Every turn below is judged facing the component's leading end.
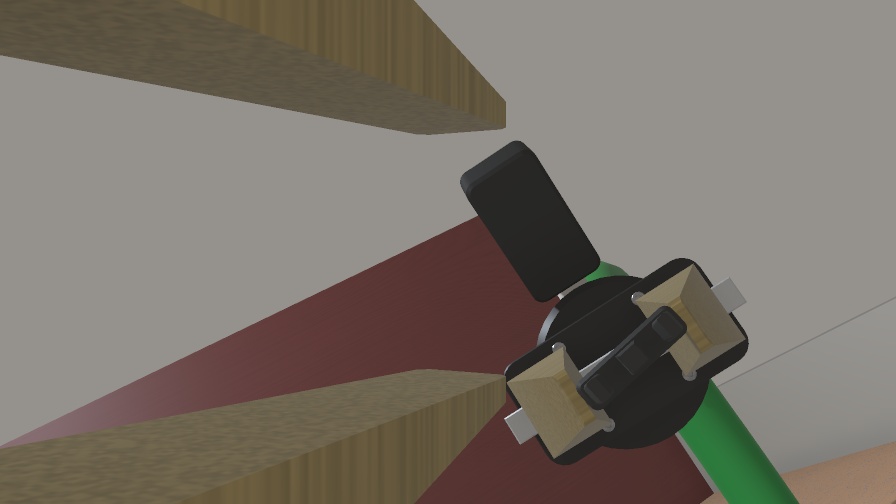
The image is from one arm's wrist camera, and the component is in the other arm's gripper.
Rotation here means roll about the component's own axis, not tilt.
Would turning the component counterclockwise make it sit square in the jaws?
no
